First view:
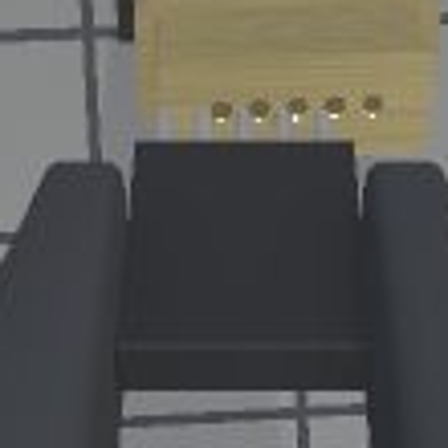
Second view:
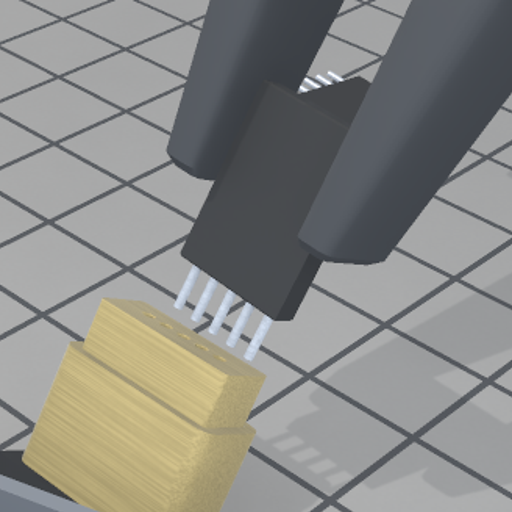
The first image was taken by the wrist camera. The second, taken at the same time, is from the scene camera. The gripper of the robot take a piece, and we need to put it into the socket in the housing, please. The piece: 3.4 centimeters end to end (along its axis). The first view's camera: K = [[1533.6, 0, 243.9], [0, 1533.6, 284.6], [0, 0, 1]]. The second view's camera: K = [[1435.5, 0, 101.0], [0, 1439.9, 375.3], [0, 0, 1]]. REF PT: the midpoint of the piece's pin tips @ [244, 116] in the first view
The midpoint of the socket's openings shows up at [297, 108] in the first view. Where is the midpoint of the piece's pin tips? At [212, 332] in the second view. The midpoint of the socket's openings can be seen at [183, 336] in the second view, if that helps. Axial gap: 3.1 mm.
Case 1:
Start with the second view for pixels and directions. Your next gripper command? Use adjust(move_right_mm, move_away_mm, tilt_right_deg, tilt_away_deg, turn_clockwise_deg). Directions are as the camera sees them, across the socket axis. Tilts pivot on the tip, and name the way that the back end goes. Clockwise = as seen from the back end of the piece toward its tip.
adjust(-3.5, 4.0, -3, 5, 0)
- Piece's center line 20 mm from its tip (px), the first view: [244, 249]
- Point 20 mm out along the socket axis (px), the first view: [322, 245]
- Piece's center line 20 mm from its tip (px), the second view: [274, 206]
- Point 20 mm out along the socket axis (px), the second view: [238, 209]
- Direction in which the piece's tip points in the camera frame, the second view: [-0.40, 0.85, 0.35]
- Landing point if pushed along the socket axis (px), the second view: [203, 352]
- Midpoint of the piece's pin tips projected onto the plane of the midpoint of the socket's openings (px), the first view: [241, 96]
